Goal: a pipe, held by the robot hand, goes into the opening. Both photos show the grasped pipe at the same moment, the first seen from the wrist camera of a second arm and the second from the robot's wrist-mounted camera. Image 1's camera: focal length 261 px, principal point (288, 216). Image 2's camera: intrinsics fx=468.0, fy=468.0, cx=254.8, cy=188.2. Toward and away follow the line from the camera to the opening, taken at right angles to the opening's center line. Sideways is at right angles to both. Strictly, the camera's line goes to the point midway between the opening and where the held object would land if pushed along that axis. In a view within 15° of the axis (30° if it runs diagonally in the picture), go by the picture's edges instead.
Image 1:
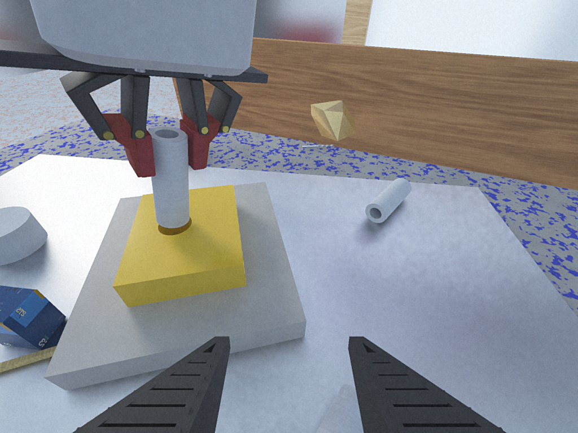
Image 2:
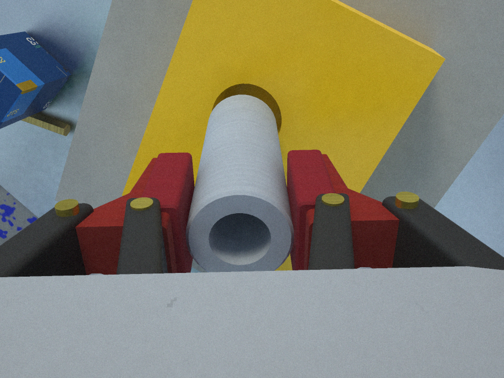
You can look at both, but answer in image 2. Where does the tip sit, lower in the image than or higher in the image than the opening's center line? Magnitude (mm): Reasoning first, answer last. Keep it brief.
Tip at (242, 128), opening at (246, 119)
Gap along the axis ≈ 7.6 mm
Pushed straight in, it lands at (246, 122)
Its miss has a component of 3.0 px toward the bottom of the picture
Scale that way ≈ 2.59 px/mm
Offset = 3.0 / 2.59 = 1.2 mm
Answer: lower, 1.2 mm
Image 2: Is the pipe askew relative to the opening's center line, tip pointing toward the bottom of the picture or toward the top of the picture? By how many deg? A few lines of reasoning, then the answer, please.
Tip at (242, 128)
50 mm back along its center line: (240, 195)
If it were straight, that would be at (205, 181)
The difference has a component of 12.3 px toward the bottom of the picture
At about 3.43 px/mm, that's 12.3 / 3.43 = 3.6 mm
Its back end leans asin(3.6 / 50) = 4° that way, so its tip points toward the top of the picture
Answer: up, 4°
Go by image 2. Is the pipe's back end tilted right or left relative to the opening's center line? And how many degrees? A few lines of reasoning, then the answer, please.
Tip at (242, 128)
50 mm back along its center line: (240, 195)
If it were straight, that would be at (205, 181)
The difference has a component of 34.3 px right
At about 3.67 px/mm, that's 34.3 / 3.67 = 9.3 mm
Its back end leans asin(9.3 / 50) = 11° that way, so its tip points left
Answer: right, 11°
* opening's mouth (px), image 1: (175, 224)
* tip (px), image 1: (173, 218)
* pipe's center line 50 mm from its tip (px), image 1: (169, 162)
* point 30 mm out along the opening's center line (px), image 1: (164, 194)
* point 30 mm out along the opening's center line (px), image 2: (228, 144)
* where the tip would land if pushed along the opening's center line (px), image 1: (175, 224)
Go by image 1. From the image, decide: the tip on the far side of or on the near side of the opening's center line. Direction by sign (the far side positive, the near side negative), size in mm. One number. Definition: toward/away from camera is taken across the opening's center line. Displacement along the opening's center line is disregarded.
-1.2
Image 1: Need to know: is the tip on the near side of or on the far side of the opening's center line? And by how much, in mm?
near side, 1.2 mm
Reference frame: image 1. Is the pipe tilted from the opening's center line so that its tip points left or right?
left
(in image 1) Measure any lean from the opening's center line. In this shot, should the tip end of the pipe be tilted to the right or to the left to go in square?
It should be tilted to the right.
